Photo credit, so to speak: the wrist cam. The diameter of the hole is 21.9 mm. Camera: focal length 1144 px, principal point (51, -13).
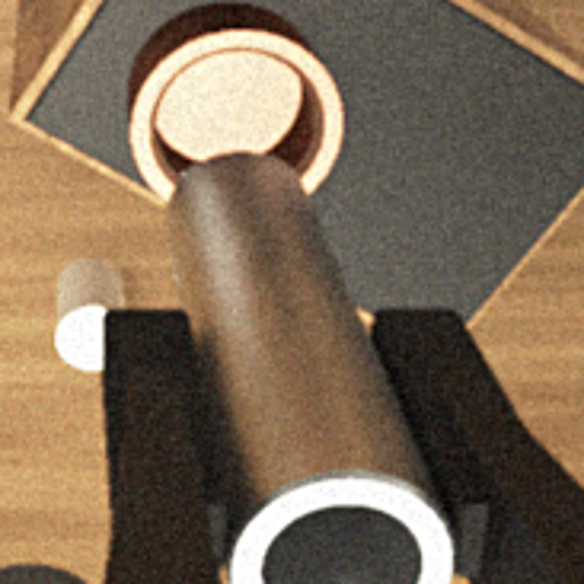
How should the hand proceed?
Shift the gripped piece 3.5 mm right and 7.4 mm to the near side. Then guide it straight in.
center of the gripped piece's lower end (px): (237, 215)
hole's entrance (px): (236, 129)
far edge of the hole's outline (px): (258, 196)
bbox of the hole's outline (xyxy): [157, 55, 316, 200]
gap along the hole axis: 9.2 mm
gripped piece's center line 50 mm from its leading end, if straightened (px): (323, 495)
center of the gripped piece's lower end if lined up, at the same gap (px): (247, 160)
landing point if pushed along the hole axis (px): (227, 182)
